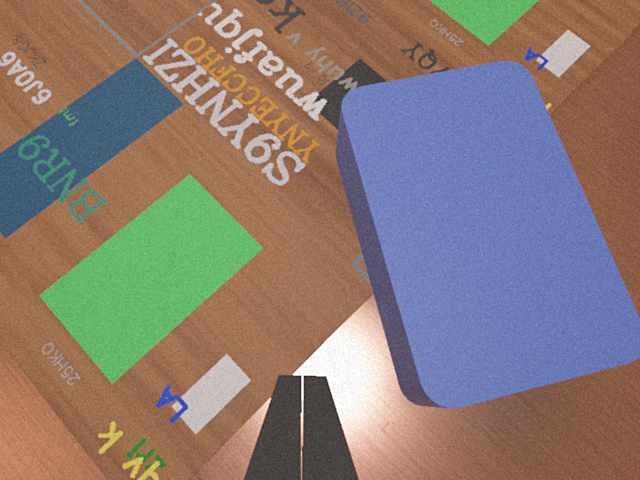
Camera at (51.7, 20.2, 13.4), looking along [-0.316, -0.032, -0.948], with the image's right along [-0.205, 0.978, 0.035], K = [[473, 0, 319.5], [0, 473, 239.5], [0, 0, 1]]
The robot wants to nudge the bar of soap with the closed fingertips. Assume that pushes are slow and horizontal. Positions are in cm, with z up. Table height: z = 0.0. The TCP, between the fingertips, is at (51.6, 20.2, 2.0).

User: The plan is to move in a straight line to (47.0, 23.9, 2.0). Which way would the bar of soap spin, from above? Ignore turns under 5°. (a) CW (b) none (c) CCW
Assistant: c

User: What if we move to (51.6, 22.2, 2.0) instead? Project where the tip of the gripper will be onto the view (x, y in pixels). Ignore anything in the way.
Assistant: (390, 412)
